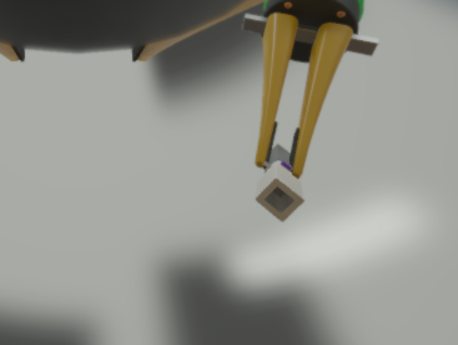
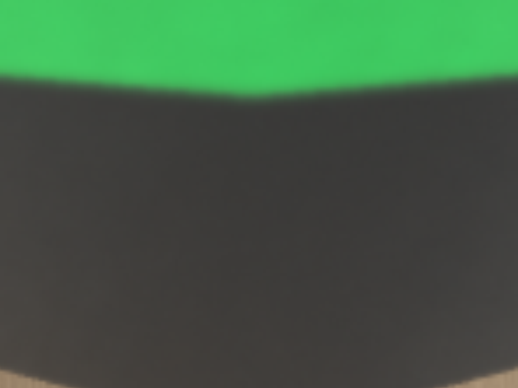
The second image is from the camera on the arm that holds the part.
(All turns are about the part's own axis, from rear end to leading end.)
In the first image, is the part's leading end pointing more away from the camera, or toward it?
toward
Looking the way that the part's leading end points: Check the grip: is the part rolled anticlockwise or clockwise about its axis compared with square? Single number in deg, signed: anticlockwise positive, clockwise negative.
23
